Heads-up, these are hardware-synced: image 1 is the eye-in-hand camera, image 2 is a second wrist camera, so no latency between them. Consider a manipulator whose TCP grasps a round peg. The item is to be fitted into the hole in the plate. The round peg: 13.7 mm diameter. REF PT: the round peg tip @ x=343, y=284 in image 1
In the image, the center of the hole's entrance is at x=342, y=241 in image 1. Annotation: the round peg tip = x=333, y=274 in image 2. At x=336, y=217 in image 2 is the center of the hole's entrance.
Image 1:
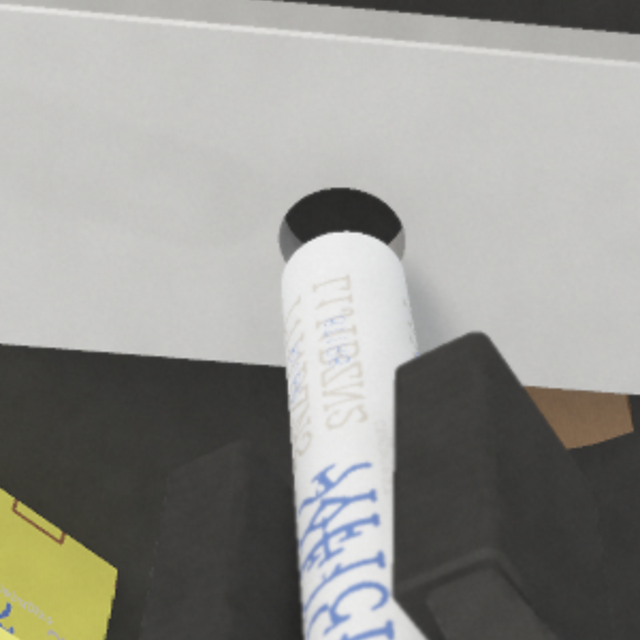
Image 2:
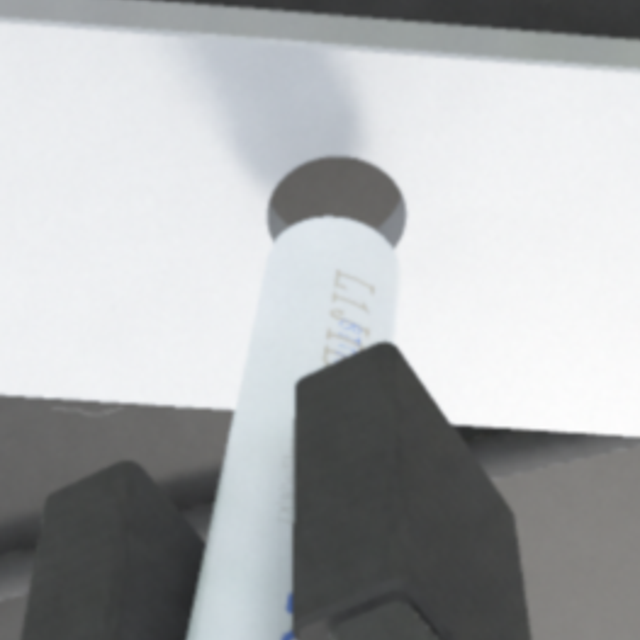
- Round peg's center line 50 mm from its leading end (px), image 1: x=382, y=605
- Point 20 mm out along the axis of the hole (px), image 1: x=333, y=348
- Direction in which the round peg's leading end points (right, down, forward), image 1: [-0.11, -0.55, 0.83]
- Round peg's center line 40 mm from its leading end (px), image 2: x=289, y=556
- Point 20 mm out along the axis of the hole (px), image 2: x=342, y=326
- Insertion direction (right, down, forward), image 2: [-0.03, -0.55, 0.83]
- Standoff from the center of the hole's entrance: 9.6 mm
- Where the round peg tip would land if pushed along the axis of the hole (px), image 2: x=331, y=223
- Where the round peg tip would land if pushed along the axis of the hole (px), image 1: x=347, y=235
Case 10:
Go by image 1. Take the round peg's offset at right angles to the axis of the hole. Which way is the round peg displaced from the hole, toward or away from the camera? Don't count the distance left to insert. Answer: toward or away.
toward
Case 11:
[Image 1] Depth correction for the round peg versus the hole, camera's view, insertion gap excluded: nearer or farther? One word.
farther
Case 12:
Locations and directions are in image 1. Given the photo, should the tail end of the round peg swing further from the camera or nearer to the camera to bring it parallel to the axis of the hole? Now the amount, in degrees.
Further, 3°
